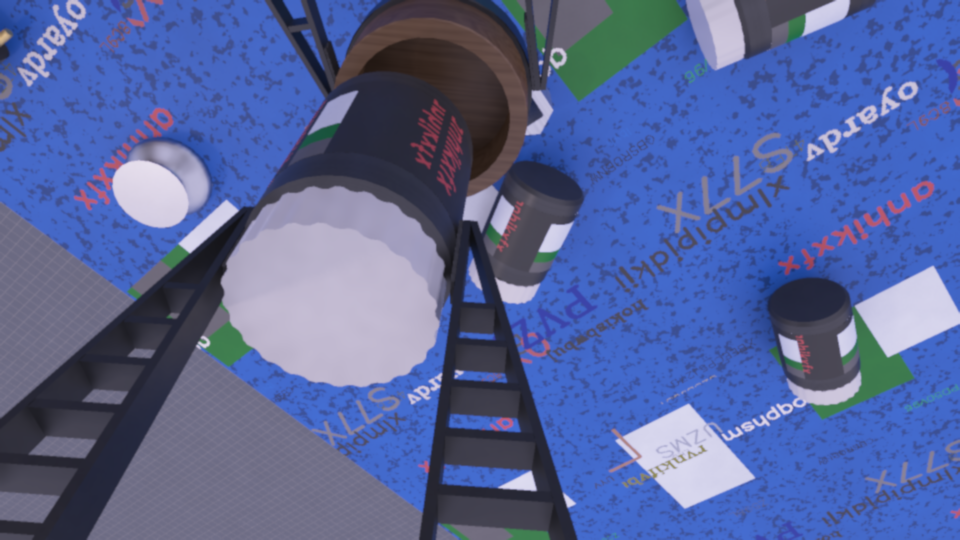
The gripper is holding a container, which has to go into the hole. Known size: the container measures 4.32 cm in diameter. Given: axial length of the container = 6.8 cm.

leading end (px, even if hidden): (394, 146)
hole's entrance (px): (429, 119)
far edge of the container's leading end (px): (377, 203)
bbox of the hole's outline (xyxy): [349, 37, 509, 188]
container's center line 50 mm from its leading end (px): (352, 255)
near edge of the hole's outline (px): (454, 43)
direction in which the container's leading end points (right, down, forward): [0.07, -0.61, 0.79]
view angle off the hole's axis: 26°
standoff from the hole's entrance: 8.2 mm
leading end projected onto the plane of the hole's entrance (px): (399, 132)
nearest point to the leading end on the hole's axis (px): (425, 132)

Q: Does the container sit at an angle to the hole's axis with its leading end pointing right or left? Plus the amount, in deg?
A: right, 1°

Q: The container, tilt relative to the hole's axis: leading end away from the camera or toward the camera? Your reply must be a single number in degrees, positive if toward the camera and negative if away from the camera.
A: 1

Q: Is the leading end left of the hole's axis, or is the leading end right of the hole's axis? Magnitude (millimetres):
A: left, 6.9 mm

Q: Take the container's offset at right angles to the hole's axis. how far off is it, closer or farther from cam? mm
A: farther, 7.2 mm

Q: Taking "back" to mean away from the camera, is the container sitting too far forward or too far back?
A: too far back
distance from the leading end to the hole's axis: 9.9 mm
